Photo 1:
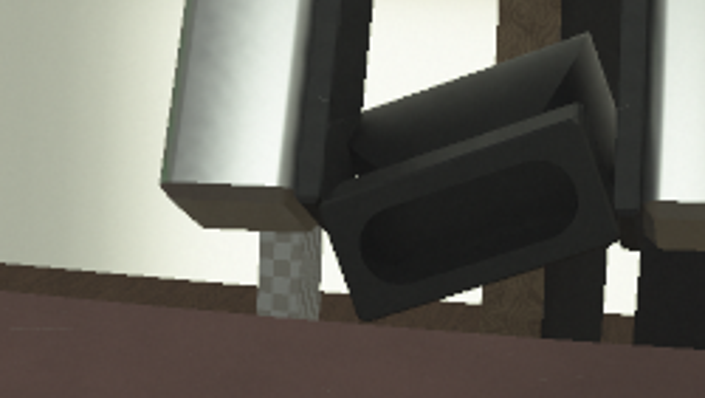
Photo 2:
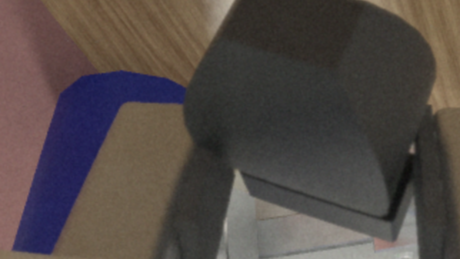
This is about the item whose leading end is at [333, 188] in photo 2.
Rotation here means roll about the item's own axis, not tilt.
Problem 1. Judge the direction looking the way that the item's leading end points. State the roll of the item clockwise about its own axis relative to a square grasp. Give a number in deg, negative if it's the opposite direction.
20
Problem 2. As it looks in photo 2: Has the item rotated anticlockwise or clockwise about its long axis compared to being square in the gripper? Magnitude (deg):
clockwise, 20 deg
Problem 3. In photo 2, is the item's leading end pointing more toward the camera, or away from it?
away
